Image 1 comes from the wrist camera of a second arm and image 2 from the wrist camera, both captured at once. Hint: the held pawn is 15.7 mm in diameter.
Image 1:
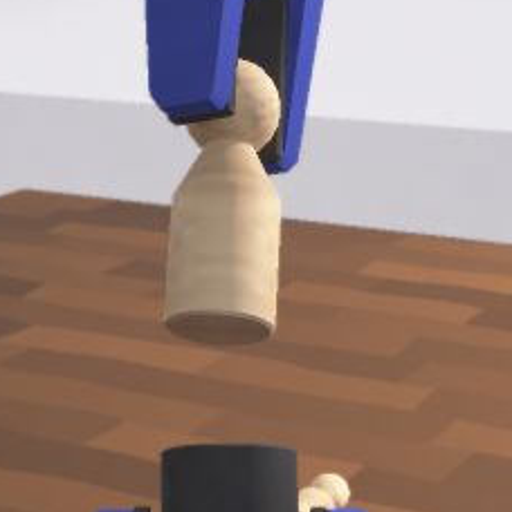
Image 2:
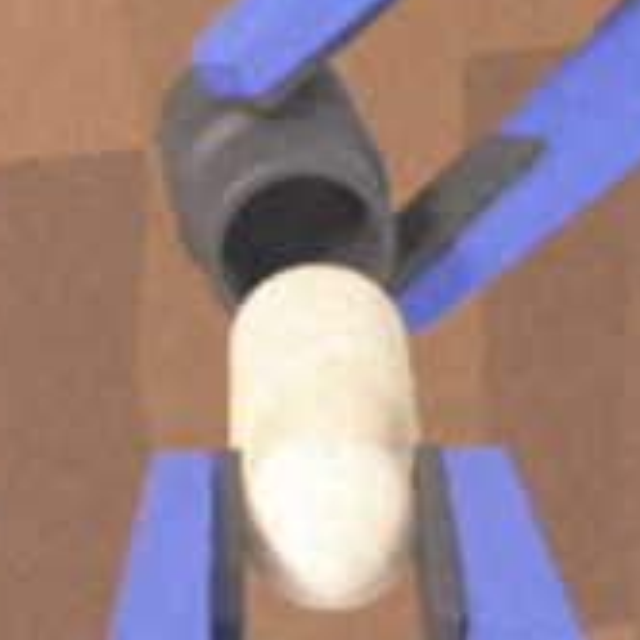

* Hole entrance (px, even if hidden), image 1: (229, 450)
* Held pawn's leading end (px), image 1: (219, 330)
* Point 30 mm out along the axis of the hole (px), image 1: (228, 238)
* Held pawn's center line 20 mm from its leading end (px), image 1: (226, 196)
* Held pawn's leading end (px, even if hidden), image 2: (318, 344)
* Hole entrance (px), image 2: (301, 252)
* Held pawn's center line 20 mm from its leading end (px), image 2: (324, 443)
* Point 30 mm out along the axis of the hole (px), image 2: (352, 382)
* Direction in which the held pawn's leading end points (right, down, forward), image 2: [-0.03, -0.44, 0.90]
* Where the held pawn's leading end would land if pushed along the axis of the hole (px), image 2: (291, 272)
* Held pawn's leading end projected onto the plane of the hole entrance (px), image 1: (219, 451)
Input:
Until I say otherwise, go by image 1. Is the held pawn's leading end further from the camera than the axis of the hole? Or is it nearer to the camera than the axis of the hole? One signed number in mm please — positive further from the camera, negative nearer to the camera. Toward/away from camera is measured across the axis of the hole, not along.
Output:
1.9
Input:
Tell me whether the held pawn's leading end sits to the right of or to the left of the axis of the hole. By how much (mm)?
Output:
1.4 mm left
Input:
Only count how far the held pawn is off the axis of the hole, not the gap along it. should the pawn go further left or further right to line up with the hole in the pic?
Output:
further right
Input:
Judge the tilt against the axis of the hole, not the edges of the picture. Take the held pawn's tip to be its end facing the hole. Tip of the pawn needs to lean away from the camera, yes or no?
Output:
Yes
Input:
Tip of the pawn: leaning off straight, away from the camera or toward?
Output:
Toward
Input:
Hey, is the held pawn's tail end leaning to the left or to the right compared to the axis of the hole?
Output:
Right
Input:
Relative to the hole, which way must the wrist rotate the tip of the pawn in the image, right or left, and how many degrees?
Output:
Right, 3 degrees
